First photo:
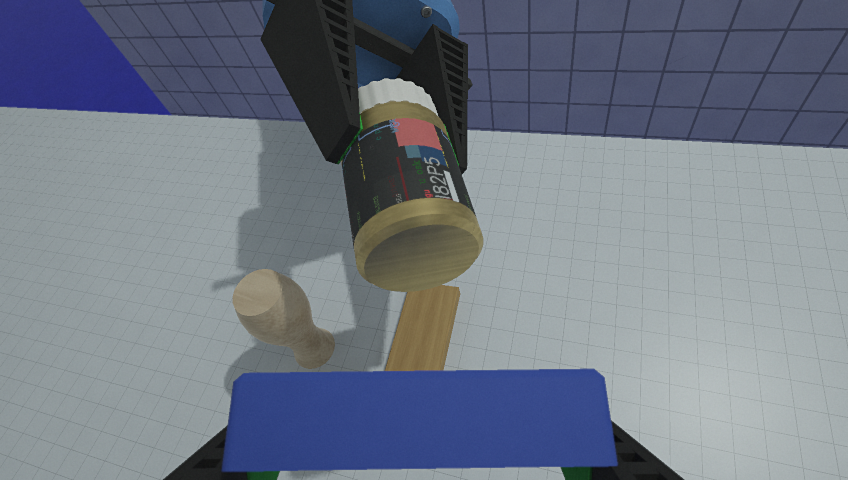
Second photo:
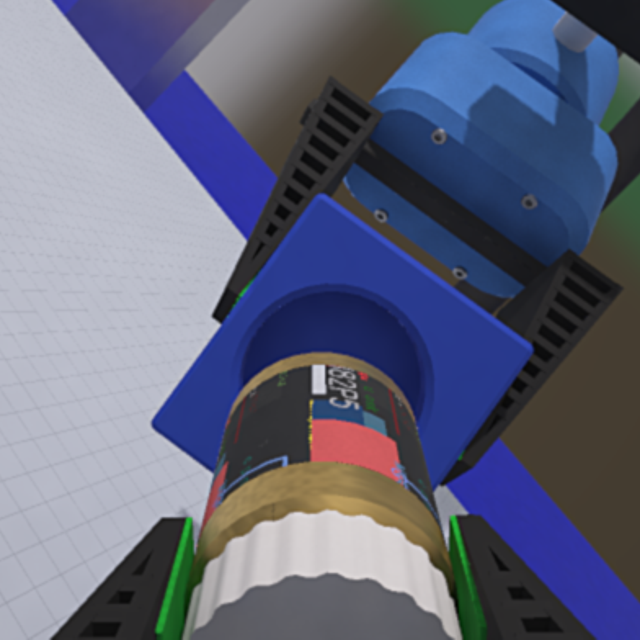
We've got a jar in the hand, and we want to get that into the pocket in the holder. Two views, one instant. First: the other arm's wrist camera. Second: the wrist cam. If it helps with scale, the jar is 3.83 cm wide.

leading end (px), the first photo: [422, 261]
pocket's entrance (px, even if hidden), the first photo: [428, 385]
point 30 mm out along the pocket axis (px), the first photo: [426, 272]
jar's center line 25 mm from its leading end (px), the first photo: [406, 197]
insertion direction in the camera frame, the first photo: [0.01, 0.93, -0.36]
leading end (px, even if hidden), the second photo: [321, 436]
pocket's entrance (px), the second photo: [332, 386]
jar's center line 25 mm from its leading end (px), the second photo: [321, 511]
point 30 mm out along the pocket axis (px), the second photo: [333, 405]
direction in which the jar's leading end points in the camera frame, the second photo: [-0.01, -0.26, 0.96]
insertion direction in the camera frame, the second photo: [-0.01, 0.05, 1.00]
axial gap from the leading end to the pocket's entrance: 35 mm
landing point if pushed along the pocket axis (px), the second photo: [322, 408]
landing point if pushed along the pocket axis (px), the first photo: [423, 386]
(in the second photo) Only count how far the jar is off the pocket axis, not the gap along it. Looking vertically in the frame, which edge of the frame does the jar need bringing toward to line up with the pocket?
The top edge
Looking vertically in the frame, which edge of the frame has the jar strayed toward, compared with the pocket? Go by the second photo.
The bottom edge
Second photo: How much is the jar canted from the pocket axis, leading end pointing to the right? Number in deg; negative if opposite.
-1
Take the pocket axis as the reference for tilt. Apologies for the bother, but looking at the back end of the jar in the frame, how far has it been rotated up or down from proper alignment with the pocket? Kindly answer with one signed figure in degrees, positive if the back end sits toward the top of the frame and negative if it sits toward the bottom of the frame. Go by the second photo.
-18°
